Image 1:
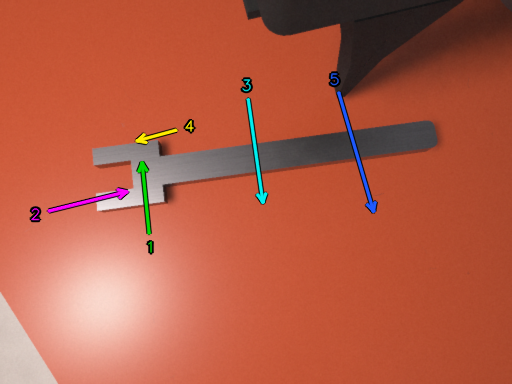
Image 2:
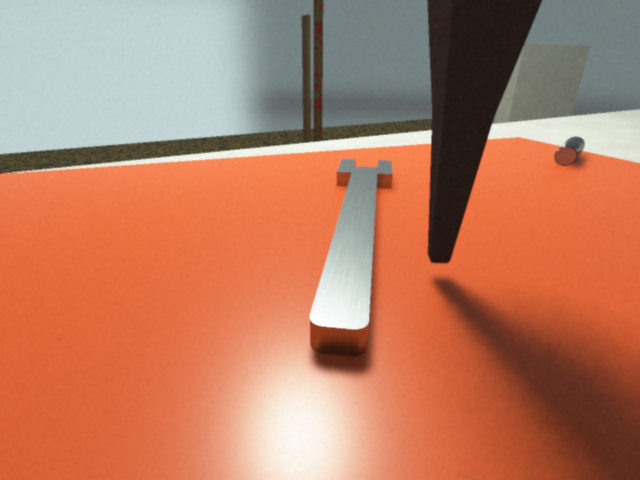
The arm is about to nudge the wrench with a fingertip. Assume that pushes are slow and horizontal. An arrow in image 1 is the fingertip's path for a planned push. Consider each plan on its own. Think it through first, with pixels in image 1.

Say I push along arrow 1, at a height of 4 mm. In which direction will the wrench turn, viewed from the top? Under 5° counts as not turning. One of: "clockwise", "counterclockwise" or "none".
Center of mass: (250, 160)
Path: (149, 233) to (142, 162)
Looking along the push, its line passes 73 mm left of the center of mass.
Pushing on the left turns it clockwise.
Answer: clockwise

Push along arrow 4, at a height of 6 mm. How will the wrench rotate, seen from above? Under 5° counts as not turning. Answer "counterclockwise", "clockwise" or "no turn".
Center of mass: (250, 160)
Path: (175, 130) to (137, 140)
Looking along the push, its line passes 34 mm right of the center of mass.
The fingertip meets that side 82° from head-on, so it slides along it, and the force ends up near the center of mass.
Answer: no turn

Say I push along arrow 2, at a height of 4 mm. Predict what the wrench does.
Center of mass: (250, 160)
Path: (49, 210) to (126, 191)
The line of the push goes through the center of mass.
That leaves almost no lever to turn it.
Answer: It slides along with almost no turn.
